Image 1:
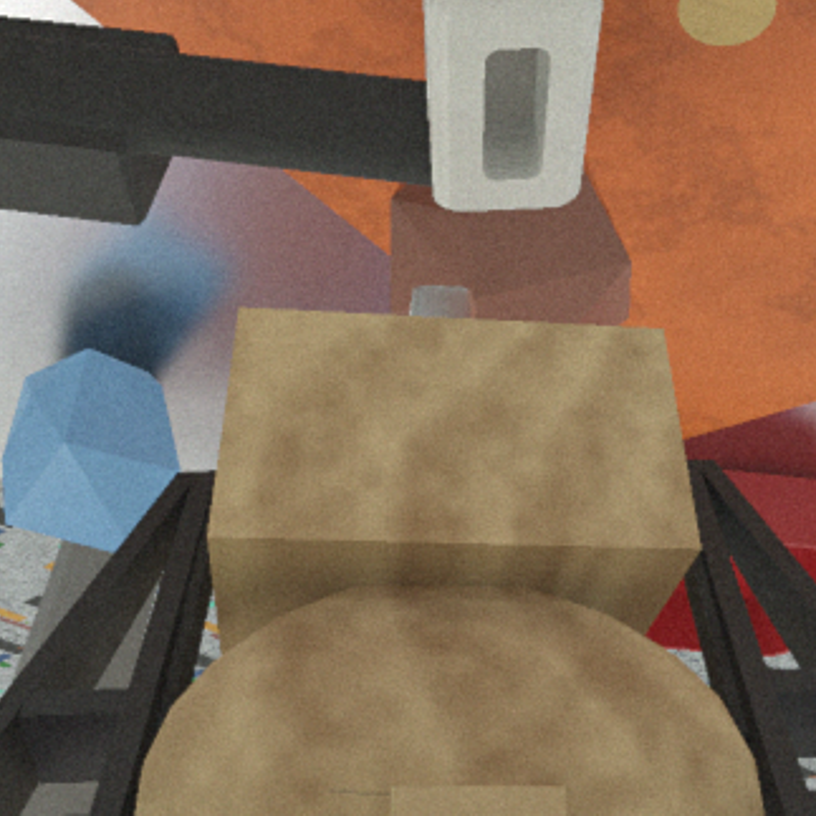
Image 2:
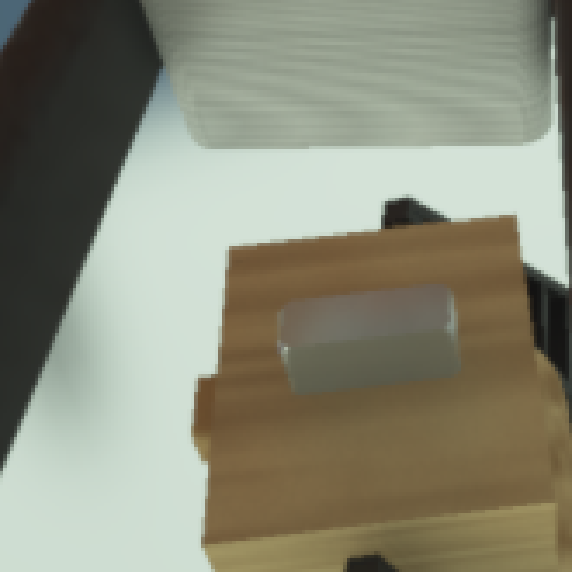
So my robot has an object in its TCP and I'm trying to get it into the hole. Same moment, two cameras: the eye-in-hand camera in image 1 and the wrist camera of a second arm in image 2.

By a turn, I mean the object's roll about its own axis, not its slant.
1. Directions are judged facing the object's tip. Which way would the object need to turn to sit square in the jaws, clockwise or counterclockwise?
clockwise
